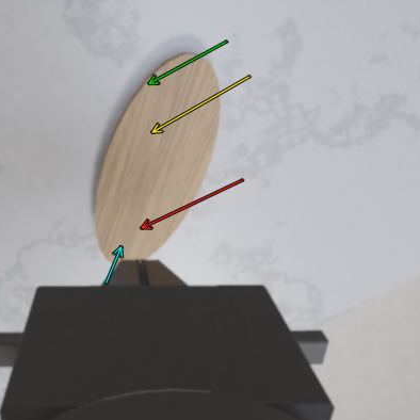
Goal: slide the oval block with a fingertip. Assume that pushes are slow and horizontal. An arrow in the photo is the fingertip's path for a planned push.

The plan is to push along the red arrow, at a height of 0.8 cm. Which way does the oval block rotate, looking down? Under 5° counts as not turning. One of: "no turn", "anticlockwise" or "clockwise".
clockwise

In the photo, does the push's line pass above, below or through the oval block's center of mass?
Below it

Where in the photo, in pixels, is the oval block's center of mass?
[153, 169]

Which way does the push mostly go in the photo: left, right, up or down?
left
